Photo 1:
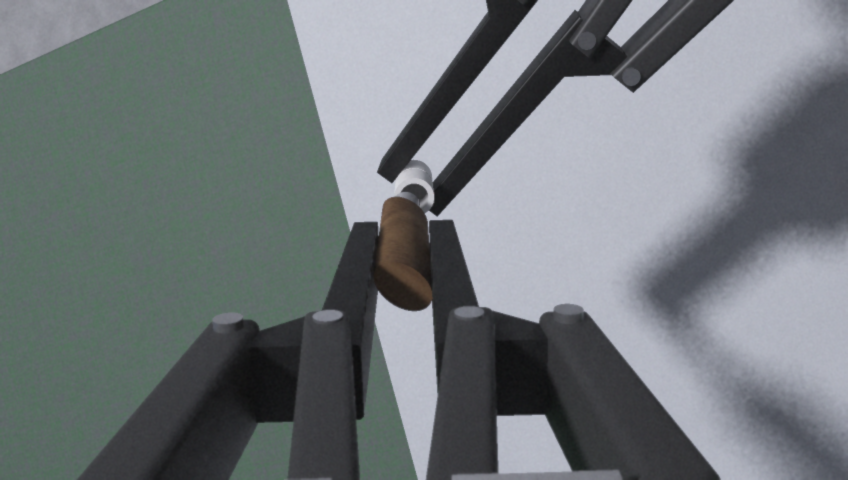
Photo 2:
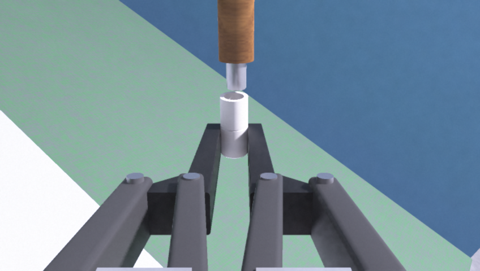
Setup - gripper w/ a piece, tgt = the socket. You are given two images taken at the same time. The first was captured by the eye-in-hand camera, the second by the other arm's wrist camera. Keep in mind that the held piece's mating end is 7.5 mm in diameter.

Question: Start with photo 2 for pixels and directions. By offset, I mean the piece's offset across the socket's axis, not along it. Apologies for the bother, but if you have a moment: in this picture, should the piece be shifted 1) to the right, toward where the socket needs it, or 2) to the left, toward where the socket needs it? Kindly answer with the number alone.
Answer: 2

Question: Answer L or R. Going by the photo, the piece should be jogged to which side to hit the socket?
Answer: L

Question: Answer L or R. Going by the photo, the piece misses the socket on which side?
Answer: R

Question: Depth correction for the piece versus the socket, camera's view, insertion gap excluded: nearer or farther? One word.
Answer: nearer

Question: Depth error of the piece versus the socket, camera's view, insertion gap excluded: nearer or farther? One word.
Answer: farther

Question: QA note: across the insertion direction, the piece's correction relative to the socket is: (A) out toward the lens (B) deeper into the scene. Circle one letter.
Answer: A
